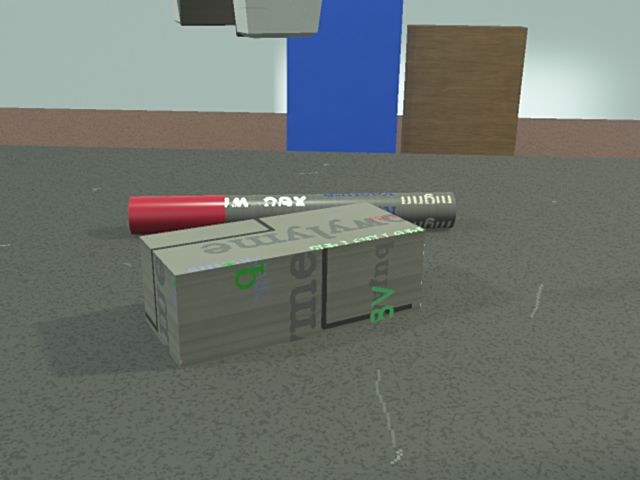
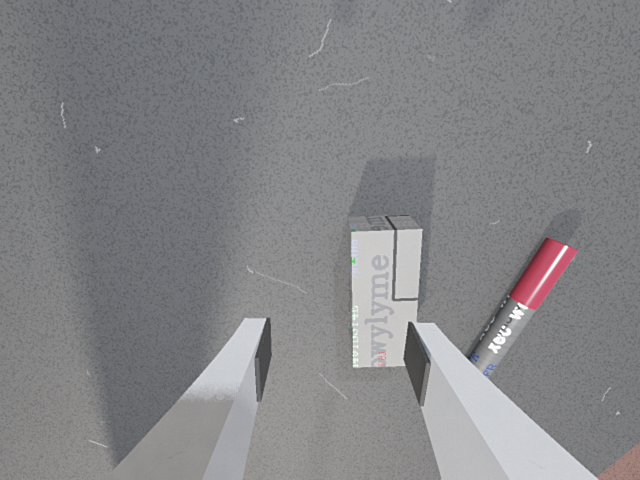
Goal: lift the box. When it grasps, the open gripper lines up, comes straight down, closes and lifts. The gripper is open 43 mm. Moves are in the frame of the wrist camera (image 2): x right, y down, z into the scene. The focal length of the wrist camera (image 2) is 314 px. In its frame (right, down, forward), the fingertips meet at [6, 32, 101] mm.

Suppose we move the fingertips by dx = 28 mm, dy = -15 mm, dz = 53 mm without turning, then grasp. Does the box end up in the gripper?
No.
